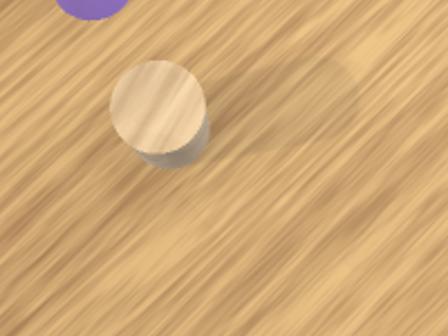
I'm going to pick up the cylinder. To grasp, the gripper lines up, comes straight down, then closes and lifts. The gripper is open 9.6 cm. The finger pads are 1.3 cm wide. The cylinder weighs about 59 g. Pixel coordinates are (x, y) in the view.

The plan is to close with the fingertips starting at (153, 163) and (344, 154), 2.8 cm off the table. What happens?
A finger hits the cylinder on the way in.
